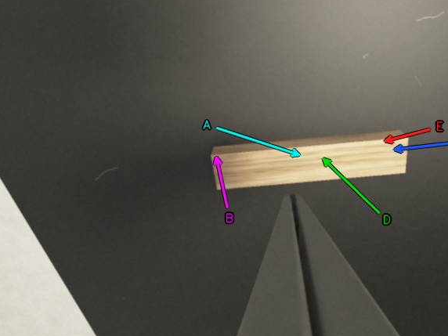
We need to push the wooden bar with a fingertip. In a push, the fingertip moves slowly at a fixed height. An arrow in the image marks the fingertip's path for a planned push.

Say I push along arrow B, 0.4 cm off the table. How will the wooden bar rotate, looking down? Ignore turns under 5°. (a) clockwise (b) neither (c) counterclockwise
a
